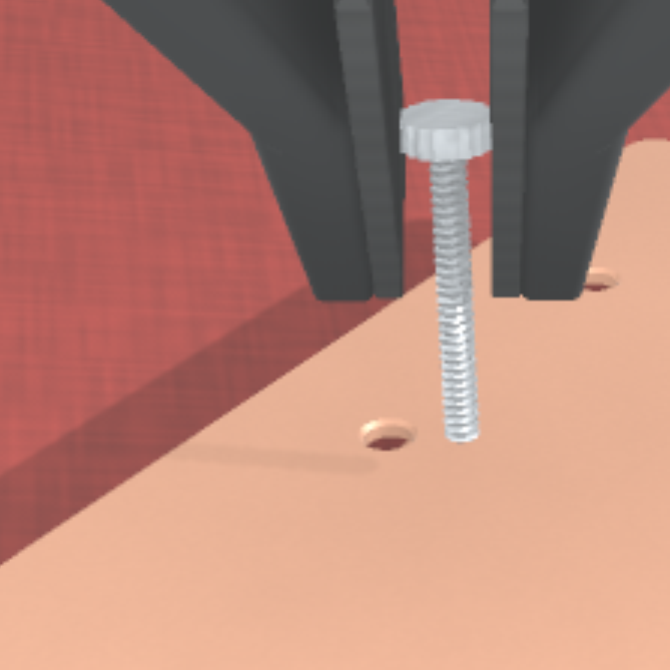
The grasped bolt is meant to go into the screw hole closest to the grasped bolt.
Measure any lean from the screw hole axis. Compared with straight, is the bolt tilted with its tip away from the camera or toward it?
It's tilted with its tip toward the camera.
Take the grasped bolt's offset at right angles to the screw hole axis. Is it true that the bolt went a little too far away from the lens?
No
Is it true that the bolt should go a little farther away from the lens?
Yes
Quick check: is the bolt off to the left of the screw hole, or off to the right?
It's off to the right.
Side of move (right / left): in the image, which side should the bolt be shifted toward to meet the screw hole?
Left
